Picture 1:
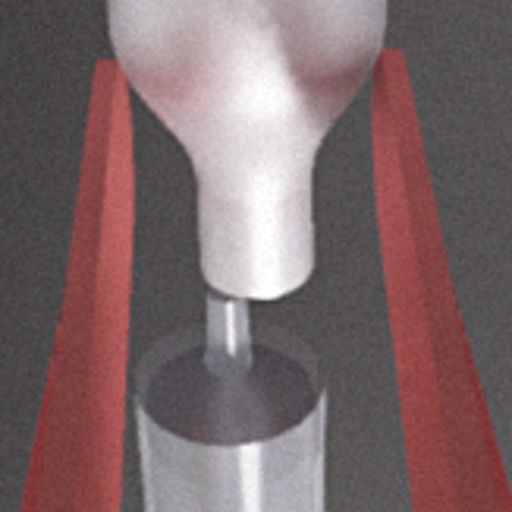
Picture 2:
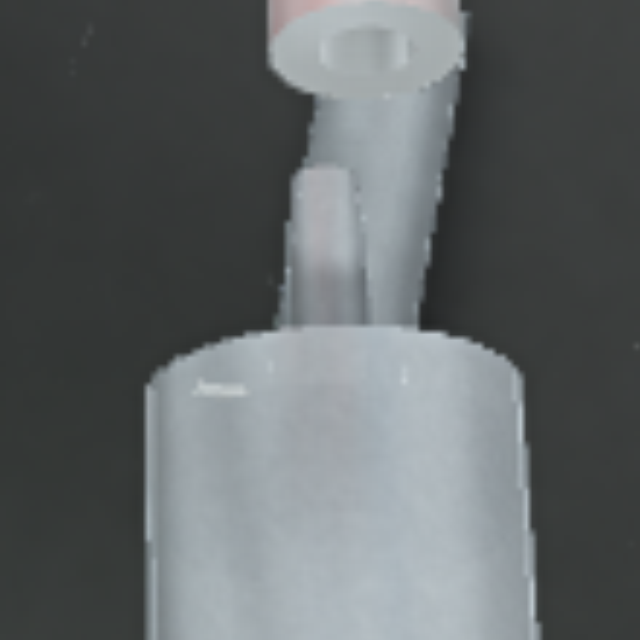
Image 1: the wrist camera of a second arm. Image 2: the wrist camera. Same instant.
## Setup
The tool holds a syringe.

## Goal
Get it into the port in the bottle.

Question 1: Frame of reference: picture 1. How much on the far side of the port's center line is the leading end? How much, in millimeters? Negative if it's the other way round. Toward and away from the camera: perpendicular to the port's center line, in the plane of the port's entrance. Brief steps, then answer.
Picture 1: leading end at (226, 290), port at (256, 264)
Picture 2: leading end at (324, 181), port at (366, 51)
Let g be the gap along the axis, d the offset away from picture 1's camera, and s the offset to the right in picture 1
s ≈ -3.6 mm
In picture 1 it looks 3.0 mm out along the axis: 0.8 g - 0.6 d - 0.01 s = 3.0
In picture 2 it looks 8.0 mm out along the axis: 0.86 g + 0.5 d - 0.06 s = 8.0
Solving: g = 6.7 mm, d = 4.0 mm
Final answer: 4.0
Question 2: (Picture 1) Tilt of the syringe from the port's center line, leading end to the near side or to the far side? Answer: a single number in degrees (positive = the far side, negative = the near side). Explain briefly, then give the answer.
Leading end at (226, 290)
30 mm back along its center line: (232, 463)
If it were straight, that would be at (235, 470)
The difference has a component of 6.9 px to the far side
At about 5.32 px/mm, that's 6.9 / 5.32 = 1.3 mm
Its rear end leans asin(1.3 / 30) = 2° that way, so its leading end points to the near side
Final answer: -2
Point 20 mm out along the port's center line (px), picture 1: (261, 395)
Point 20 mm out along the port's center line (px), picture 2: (382, 340)
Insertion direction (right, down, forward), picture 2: [-0.04, -0.91, 0.41]
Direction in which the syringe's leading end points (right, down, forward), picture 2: [-0.04, -0.93, 0.37]
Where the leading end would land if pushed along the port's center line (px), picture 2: (320, 89)
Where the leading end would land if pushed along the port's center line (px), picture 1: (223, 244)
